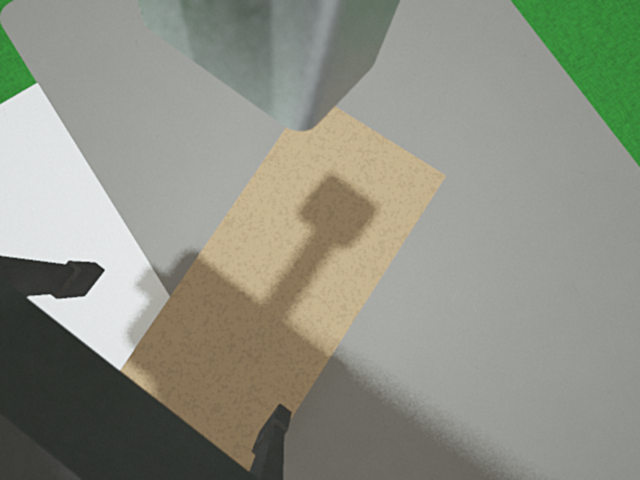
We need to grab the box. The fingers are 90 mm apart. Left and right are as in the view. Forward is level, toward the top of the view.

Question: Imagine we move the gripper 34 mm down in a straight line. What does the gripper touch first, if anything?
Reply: Nothing
